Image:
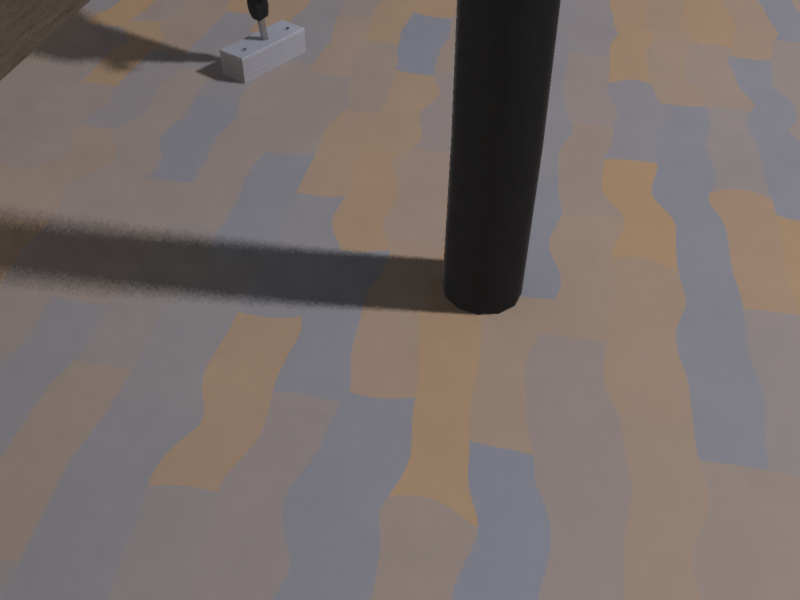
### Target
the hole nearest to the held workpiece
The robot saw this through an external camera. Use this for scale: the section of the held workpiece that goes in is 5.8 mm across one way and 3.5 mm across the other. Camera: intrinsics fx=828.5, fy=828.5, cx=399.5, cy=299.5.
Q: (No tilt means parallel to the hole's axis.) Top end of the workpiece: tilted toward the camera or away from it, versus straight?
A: Toward
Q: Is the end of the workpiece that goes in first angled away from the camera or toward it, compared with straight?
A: away
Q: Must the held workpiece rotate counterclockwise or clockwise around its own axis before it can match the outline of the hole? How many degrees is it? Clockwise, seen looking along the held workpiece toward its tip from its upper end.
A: Hard to tell from this view: probably between 37° clockwise and 21° counterclockwise. A closer look or another angle would help.
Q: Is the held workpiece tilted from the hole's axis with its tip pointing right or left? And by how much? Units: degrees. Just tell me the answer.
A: right, 6°
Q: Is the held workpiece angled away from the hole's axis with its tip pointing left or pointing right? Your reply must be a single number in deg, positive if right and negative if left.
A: 6
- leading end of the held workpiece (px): (264, 38)
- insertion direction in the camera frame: [-0.02, 0.74, 0.68]
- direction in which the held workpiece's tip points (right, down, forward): [0.07, 0.66, 0.75]
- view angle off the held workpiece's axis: 60°
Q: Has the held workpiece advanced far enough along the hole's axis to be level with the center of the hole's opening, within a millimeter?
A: yes
